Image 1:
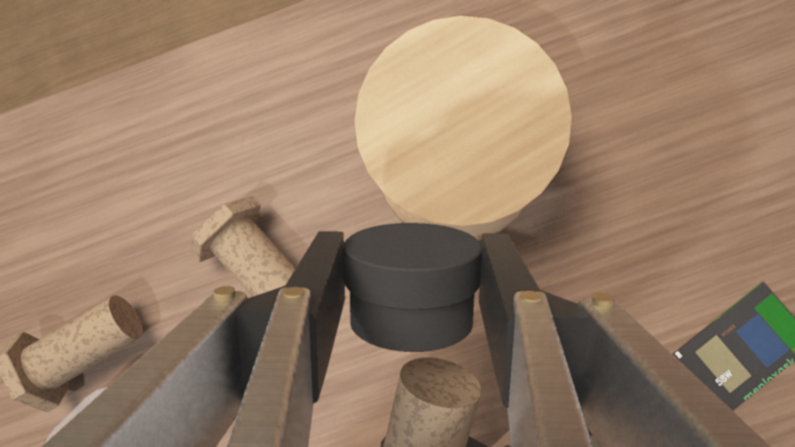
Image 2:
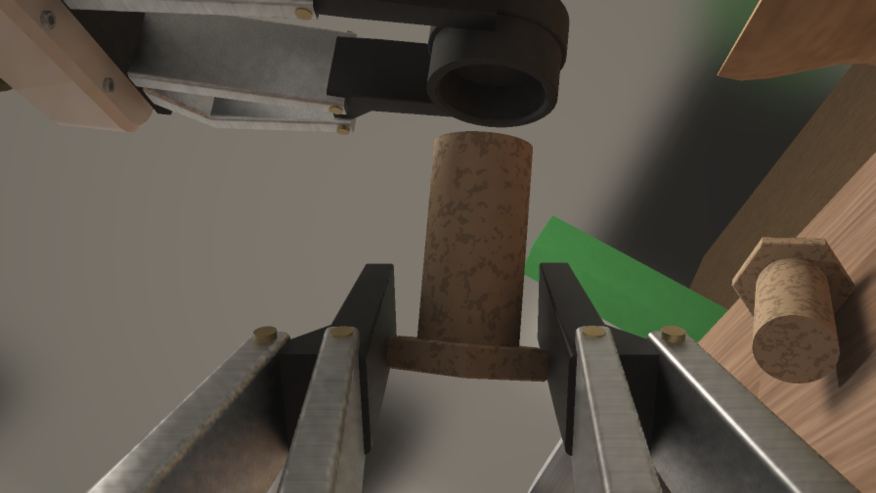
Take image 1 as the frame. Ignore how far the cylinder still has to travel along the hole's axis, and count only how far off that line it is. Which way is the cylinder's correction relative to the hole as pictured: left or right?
Left
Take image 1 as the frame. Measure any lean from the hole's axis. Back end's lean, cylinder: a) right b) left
b
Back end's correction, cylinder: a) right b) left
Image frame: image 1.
a
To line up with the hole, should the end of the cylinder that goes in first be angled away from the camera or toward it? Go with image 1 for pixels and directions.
away
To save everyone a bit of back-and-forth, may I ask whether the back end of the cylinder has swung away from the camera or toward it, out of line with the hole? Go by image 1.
Away
